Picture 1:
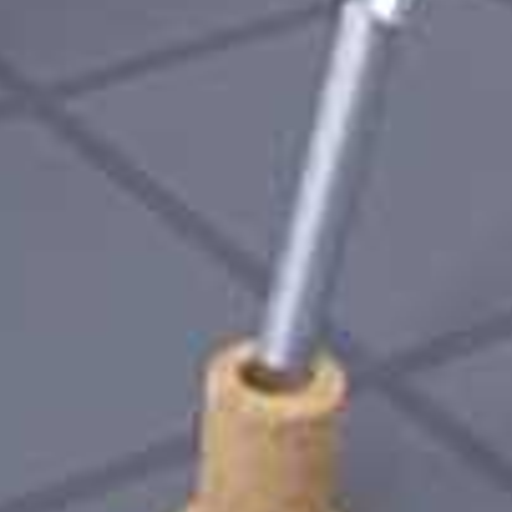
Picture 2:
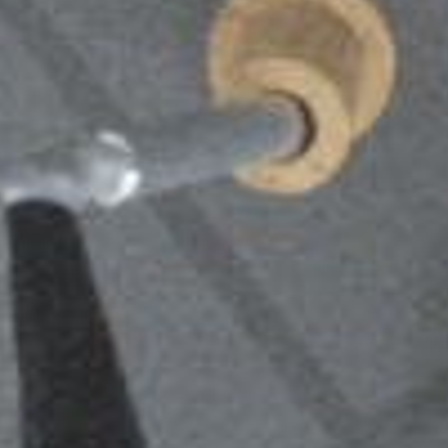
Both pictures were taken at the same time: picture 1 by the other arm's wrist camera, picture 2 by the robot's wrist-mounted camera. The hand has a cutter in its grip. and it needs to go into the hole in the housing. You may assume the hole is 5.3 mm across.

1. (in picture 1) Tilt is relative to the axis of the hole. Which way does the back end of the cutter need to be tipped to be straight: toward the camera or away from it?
The back end needs to be tipped toward the camera.
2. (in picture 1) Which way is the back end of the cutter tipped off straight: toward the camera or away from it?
The back end is tipped away from the camera.
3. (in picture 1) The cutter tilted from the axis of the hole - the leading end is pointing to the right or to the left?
Left
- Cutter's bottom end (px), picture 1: [283, 366]
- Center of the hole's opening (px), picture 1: [276, 375]
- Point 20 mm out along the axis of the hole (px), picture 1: [297, 123]
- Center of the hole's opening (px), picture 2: [278, 126]
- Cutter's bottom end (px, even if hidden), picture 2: [276, 124]
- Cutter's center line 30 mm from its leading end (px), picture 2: [63, 178]
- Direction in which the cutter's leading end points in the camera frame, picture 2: [0.53, 0.07, 0.85]
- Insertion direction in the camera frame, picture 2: [0.23, -0.11, 0.97]
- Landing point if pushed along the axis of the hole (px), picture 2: [278, 120]
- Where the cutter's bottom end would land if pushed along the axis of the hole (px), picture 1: [282, 375]
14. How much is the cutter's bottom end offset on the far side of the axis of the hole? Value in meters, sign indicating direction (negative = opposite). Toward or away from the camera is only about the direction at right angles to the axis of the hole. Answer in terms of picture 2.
-0.0004
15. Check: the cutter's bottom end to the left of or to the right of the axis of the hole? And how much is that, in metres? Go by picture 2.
Left, 0.0002 m
